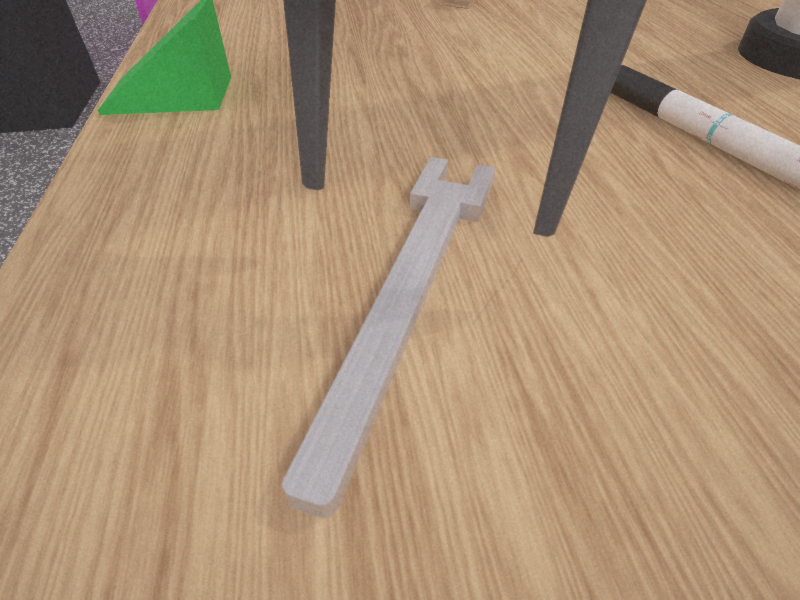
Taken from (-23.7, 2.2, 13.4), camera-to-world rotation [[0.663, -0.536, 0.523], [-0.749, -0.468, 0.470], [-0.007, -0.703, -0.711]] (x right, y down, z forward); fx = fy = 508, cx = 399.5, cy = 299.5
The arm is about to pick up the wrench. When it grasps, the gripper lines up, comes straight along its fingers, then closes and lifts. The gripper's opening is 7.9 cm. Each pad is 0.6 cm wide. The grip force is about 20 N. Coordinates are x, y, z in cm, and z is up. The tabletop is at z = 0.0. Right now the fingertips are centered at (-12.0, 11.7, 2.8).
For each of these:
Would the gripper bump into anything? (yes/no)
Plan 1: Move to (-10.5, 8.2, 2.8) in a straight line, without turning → no
